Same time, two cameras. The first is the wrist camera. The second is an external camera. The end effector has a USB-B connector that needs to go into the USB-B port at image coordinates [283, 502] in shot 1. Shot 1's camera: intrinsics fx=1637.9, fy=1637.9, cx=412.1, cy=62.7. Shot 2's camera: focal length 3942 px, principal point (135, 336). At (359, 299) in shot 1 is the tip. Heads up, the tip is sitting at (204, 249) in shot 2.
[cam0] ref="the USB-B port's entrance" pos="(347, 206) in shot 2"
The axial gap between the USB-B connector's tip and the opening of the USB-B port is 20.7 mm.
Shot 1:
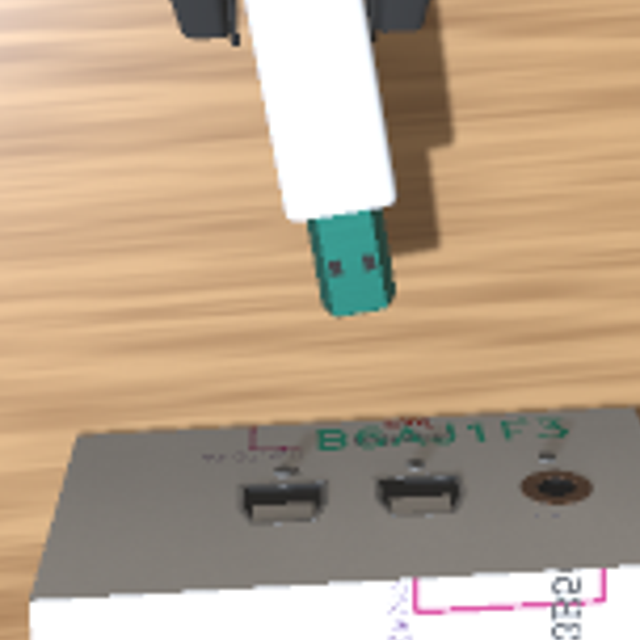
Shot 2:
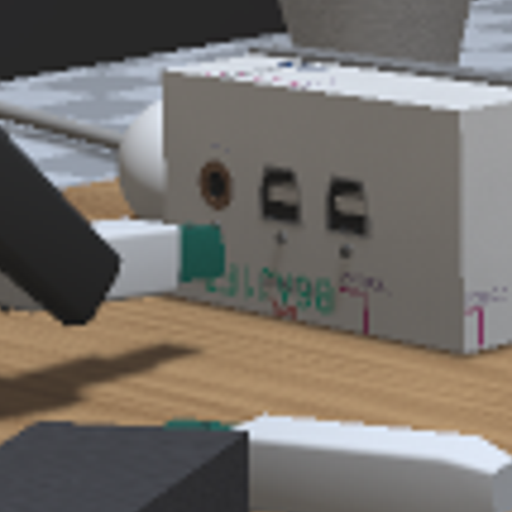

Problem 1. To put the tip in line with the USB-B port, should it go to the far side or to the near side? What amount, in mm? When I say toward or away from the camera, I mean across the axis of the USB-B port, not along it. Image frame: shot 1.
4.5 mm to the near side

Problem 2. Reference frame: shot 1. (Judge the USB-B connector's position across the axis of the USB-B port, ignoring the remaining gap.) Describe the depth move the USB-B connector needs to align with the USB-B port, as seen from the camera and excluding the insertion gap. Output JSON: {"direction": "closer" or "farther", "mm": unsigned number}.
{"direction": "closer", "mm": 4.5}

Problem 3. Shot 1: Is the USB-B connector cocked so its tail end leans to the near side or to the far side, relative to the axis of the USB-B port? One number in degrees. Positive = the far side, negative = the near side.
-5

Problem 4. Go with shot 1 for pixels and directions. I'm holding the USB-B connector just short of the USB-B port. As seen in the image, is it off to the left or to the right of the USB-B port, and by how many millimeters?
To the right, 8.9 mm
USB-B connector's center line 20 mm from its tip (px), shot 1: (328, 125)
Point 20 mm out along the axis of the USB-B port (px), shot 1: (275, 325)
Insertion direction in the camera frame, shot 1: [0.02, 0.98, 0.22]
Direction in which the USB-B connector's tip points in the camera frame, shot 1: [0.15, 0.94, 0.31]
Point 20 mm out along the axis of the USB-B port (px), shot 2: (248, 226)
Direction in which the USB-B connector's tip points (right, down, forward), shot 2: [0.66, -0.09, 0.74]
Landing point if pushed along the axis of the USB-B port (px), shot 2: (307, 228)
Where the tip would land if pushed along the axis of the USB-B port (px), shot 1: (365, 478)

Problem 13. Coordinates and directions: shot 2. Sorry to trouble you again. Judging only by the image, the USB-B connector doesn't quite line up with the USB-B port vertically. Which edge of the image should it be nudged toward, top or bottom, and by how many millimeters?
Top, 2.1 mm

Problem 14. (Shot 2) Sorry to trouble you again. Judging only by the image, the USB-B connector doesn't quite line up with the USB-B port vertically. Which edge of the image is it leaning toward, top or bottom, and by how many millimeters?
Bottom, 2.1 mm
